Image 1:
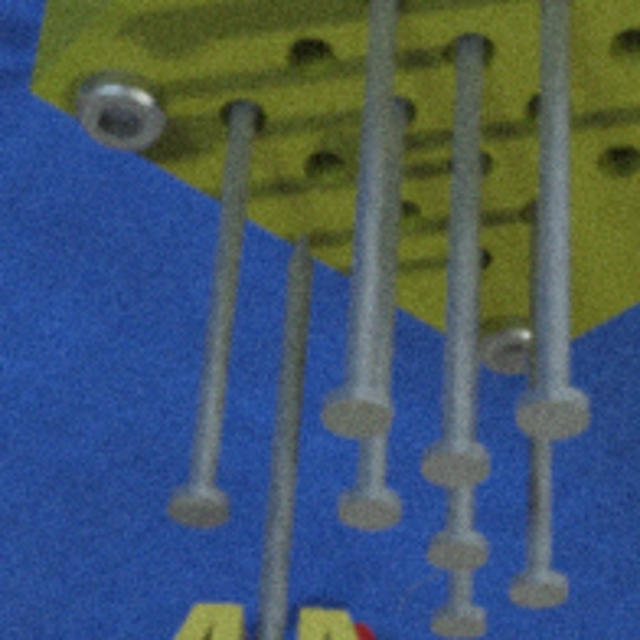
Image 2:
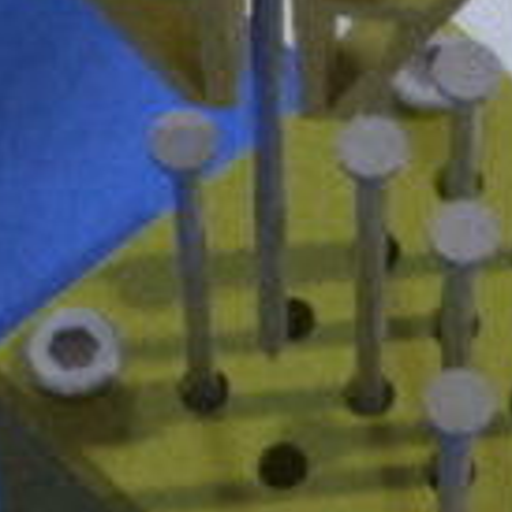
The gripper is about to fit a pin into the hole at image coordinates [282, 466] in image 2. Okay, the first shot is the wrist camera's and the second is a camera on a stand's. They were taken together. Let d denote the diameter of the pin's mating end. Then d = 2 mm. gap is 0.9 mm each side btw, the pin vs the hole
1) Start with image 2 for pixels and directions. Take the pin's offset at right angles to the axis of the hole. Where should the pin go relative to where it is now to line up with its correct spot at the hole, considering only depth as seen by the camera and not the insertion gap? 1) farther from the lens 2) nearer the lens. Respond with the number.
2
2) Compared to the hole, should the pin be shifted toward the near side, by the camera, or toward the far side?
Toward the near side, 3.5 mm.
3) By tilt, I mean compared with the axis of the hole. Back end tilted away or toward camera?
away
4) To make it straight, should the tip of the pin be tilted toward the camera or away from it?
The tip should be tilted 2° away from the camera.
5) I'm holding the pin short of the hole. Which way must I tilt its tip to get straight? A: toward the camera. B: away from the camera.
B
